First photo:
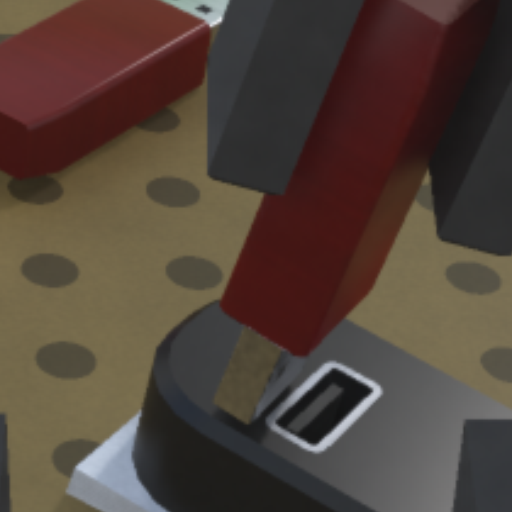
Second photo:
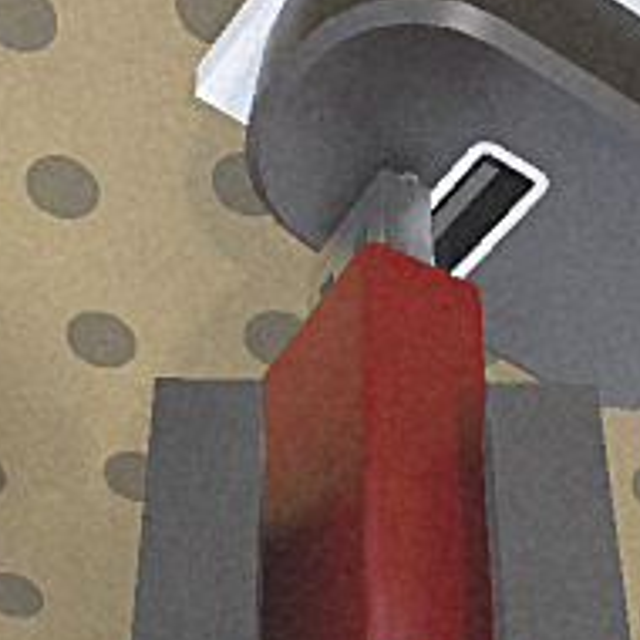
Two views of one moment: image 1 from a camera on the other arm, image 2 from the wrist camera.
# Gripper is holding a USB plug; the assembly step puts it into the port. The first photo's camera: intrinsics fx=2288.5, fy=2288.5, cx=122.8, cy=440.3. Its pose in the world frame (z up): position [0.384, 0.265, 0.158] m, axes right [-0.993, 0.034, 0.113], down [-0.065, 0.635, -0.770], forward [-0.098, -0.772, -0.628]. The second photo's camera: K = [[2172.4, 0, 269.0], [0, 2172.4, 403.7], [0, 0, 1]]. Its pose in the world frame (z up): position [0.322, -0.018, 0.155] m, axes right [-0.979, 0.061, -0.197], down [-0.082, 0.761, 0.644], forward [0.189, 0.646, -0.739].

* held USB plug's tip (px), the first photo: [256, 387]
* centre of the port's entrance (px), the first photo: [324, 406]
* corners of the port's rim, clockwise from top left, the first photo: [272, 423], [333, 366], [374, 389], [315, 447]
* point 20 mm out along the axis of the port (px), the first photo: [372, 252]
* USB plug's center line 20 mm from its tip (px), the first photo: [322, 237]
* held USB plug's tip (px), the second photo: [368, 228]
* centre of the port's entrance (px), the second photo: [464, 217]
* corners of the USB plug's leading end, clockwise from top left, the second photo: [382, 165], [432, 188], [354, 288], [306, 267]
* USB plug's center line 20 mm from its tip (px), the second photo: [370, 406]
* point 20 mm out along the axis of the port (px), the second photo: [445, 388]
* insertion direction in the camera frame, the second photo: [0.13, -0.68, 0.72]
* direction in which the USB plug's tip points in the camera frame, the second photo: [0.03, -0.70, 0.71]
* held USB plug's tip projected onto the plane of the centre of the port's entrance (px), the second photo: [370, 216]
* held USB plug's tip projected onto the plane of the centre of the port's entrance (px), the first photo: [253, 399]

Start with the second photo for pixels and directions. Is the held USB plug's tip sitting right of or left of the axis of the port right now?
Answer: left

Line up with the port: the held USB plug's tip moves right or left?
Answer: right

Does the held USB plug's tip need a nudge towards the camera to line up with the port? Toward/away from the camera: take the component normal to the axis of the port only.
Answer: yes

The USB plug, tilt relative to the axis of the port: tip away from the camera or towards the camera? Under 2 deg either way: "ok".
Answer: ok

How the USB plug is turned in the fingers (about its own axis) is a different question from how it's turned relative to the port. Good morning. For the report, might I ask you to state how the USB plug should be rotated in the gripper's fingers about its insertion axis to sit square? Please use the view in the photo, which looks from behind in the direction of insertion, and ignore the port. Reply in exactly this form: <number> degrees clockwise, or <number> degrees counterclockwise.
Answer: 29 degrees counterclockwise

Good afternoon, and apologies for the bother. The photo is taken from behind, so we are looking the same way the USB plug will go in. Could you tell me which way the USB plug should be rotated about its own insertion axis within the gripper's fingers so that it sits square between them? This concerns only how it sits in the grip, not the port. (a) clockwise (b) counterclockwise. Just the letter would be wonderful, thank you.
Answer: b

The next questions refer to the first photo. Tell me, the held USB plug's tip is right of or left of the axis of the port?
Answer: left
